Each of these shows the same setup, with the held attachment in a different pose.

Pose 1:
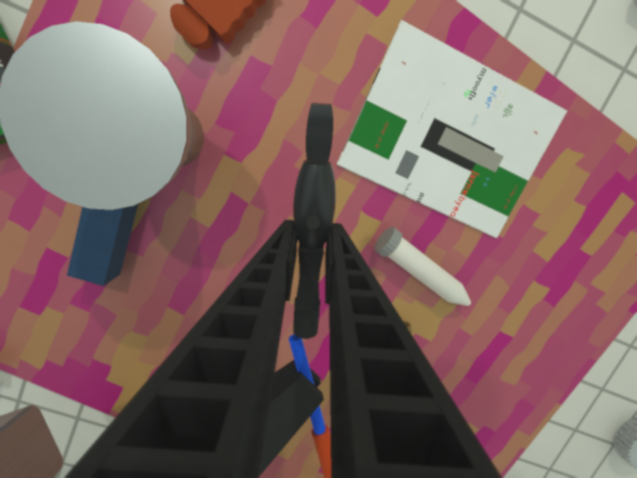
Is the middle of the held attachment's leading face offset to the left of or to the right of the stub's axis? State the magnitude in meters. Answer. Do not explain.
Right, 0.0045 m

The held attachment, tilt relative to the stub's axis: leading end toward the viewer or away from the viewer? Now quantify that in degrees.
Away, 11.0°
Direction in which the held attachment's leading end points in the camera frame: [-0.07, 0.91, 0.41]
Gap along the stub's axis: 0.0024 m

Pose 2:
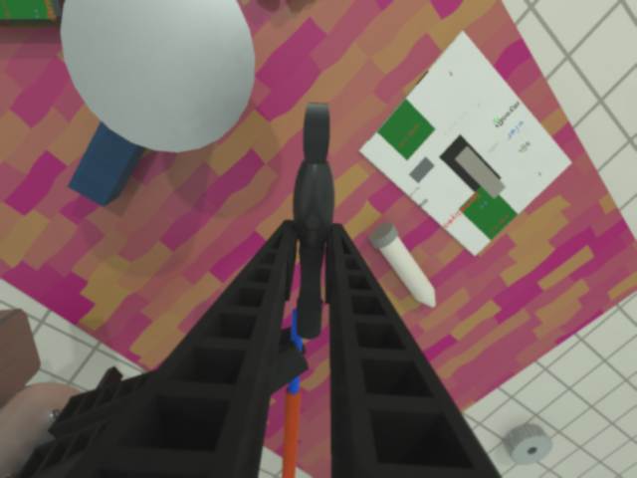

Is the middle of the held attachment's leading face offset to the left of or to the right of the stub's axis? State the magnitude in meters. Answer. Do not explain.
Right, 0.0047 m

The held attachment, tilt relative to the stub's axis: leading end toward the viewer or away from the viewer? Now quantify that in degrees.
Toward, 0.1°
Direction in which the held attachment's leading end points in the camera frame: [-0.04, 0.91, 0.40]
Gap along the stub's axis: 0.0029 m

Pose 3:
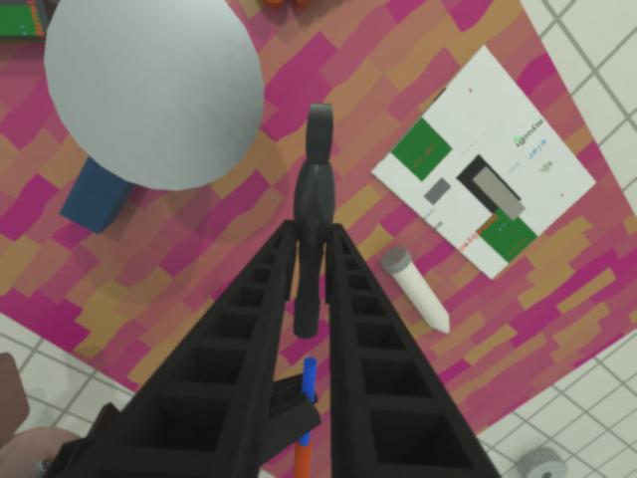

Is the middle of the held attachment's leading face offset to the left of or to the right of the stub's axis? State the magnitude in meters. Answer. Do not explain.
Left, 0.0028 m

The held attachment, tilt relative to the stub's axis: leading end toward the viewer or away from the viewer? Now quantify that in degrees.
0.0°
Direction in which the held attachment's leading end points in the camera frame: [-0.07, 0.91, 0.41]
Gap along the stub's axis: 0.0120 m

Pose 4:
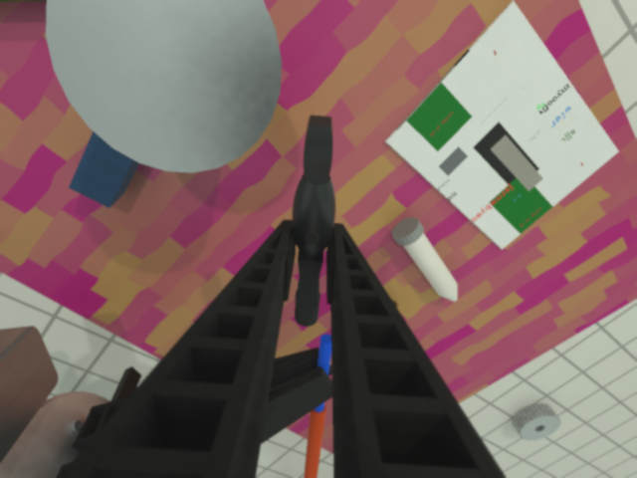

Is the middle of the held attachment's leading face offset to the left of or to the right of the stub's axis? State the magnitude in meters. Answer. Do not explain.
Left, 0.0089 m

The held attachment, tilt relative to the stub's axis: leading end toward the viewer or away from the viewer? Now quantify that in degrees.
Away, 7.8°
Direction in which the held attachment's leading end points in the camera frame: [-0.06, 0.77, 0.63]
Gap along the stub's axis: 0.0048 m

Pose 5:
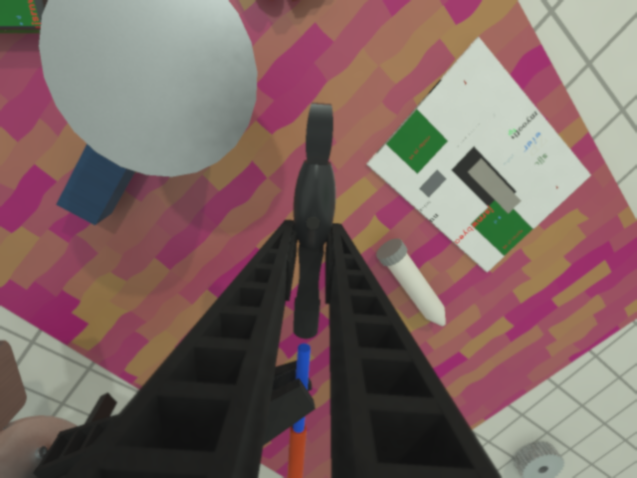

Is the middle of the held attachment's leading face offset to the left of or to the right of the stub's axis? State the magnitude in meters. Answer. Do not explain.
0.0000 m

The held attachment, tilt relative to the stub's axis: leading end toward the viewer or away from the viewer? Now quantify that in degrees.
0.0°
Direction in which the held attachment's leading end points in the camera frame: [-0.07, 0.91, 0.41]
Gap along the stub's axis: 0.0081 m

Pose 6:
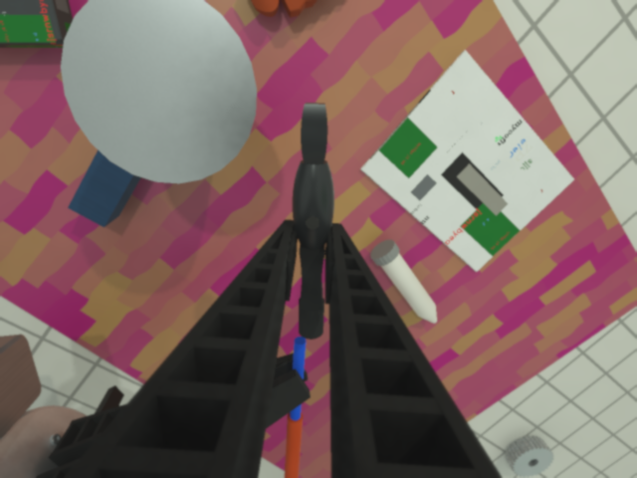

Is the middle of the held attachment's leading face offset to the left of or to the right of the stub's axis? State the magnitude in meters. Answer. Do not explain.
Right, 0.0041 m

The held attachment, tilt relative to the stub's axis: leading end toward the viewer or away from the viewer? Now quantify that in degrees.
Toward, 0.1°
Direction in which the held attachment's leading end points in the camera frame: [-0.02, 0.91, 0.41]
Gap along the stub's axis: 0.0136 m

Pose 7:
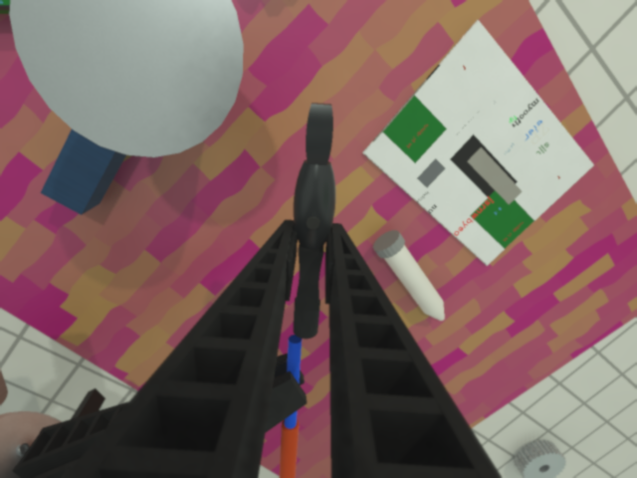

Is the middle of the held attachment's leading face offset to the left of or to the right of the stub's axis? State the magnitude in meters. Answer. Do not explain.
Right, 0.0036 m

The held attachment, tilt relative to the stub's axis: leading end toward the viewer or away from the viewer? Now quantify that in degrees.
0.0°
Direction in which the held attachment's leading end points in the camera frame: [-0.07, 0.91, 0.41]
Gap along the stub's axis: 0.0008 m

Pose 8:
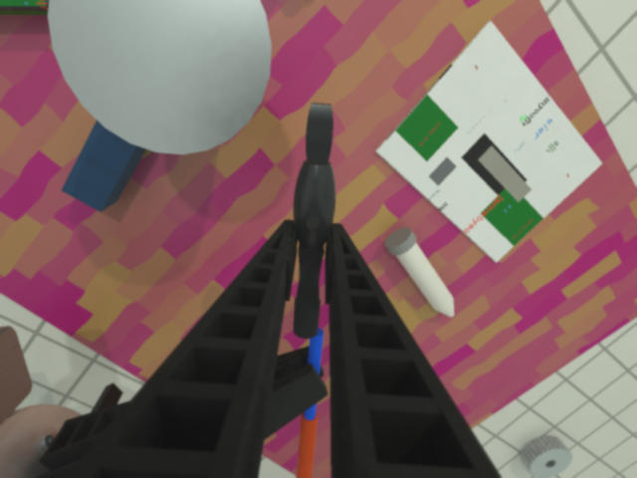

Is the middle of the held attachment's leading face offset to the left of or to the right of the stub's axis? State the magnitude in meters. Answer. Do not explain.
Left, 0.0044 m

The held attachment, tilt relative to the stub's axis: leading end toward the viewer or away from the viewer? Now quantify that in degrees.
Away, 0.1°
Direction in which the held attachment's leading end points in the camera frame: [-0.07, 0.91, 0.41]
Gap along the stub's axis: 0.0002 m
